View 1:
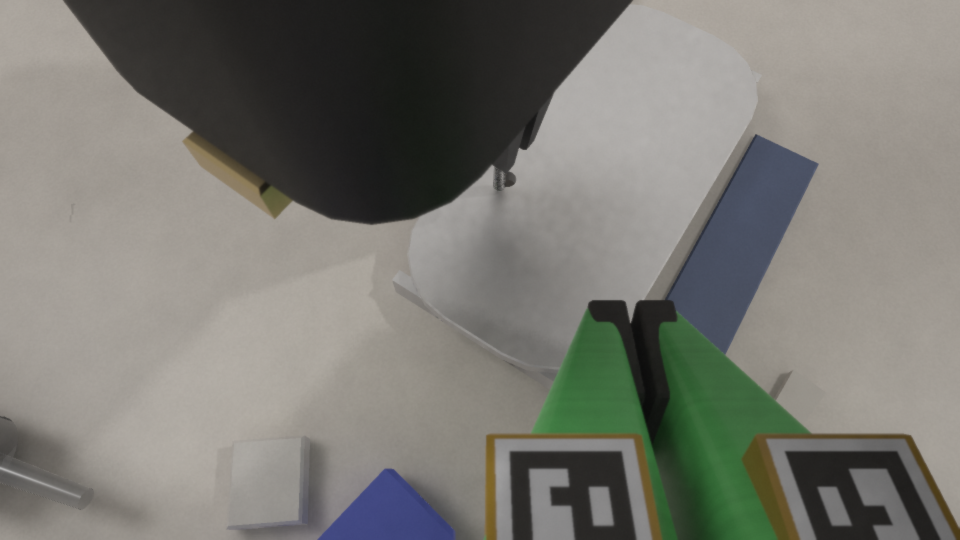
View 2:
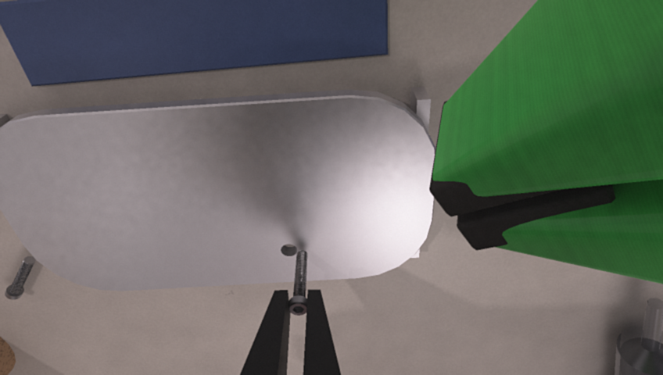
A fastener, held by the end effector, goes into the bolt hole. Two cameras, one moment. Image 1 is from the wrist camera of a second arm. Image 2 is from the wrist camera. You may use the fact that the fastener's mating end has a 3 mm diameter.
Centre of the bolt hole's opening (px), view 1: (507, 179)
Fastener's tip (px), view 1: (499, 186)
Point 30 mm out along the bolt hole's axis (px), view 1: (513, 100)
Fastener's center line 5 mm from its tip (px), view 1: (499, 175)
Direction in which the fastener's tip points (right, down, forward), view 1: [0.00, 0.40, 0.92]
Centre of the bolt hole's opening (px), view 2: (289, 250)
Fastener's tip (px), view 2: (302, 253)
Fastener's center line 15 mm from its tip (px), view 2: (299, 298)
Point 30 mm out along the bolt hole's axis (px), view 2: (278, 349)
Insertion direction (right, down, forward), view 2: [-0.01, -0.56, 0.83]
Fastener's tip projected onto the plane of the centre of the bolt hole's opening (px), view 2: (302, 249)
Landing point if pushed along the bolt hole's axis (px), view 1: (499, 189)

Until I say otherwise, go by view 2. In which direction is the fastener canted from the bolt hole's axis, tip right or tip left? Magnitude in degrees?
0°

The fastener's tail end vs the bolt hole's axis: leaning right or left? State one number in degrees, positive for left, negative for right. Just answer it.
0

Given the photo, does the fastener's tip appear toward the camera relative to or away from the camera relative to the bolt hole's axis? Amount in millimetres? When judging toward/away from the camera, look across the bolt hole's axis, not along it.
Toward, 0.5 mm

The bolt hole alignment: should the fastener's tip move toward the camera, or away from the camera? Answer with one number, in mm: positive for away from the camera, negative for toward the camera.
0.5
